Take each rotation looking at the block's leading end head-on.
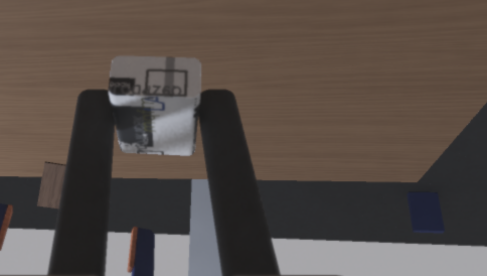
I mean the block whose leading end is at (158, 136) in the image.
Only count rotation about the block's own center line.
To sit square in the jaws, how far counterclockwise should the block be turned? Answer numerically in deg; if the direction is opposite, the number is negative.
-4
